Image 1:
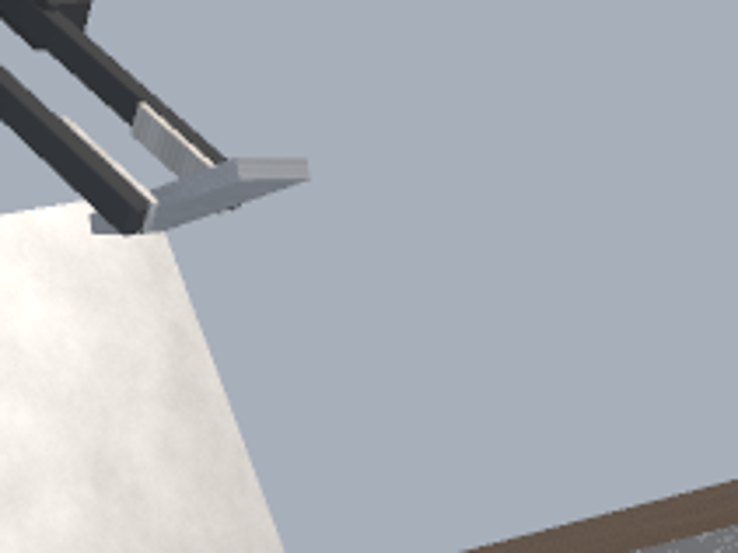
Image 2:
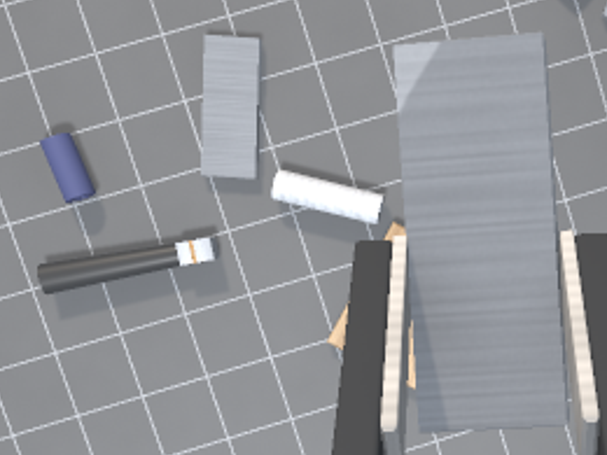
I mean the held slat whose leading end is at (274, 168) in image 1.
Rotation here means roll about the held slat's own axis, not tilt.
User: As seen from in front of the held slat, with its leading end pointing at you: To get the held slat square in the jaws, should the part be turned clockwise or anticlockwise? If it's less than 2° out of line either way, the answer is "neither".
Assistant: anticlockwise
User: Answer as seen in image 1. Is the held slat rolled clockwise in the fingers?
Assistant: yes
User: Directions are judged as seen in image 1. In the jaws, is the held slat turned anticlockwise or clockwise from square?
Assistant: clockwise
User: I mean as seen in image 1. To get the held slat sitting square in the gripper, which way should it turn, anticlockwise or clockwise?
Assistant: anticlockwise
